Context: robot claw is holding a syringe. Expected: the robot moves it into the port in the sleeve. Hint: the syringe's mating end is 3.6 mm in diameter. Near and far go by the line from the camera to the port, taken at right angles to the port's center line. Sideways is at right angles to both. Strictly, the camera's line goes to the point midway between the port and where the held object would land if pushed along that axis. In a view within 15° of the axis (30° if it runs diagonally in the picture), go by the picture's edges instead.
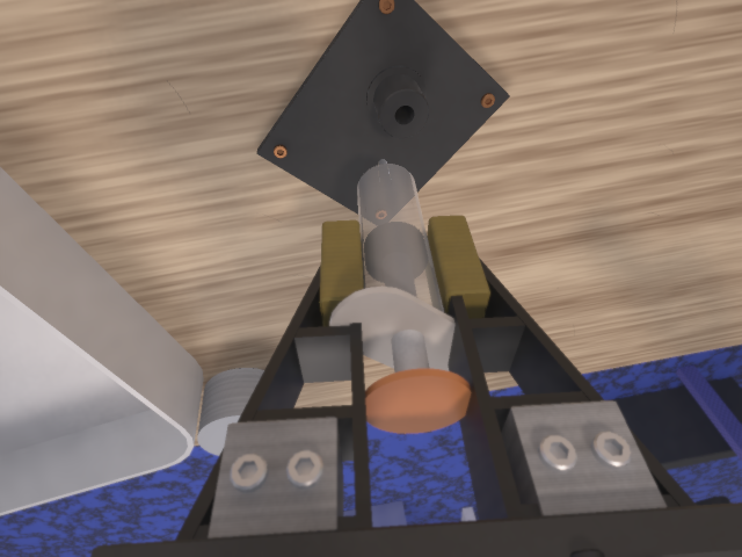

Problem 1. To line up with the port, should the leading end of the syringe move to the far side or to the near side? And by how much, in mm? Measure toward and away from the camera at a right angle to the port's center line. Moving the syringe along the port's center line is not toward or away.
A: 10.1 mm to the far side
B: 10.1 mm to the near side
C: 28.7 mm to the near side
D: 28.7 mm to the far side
B
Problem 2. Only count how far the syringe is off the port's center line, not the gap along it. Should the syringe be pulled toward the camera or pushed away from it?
pulled
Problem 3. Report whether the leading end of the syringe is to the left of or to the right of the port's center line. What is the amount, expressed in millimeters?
Left, 11.2 mm
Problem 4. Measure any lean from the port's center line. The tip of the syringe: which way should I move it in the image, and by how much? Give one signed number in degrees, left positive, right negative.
5°
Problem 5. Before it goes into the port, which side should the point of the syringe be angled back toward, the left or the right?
It should be angled back toward the left.
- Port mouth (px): (404, 115)
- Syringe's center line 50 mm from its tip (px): (398, 278)
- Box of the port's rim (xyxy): [394, 105, 414, 124]
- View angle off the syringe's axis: 31 degrees
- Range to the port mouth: 14.2 cm
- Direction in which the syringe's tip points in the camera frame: [-0.06, -0.71, 0.71]
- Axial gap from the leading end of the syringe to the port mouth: 3.0 mm
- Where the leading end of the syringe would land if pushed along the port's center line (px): (381, 158)
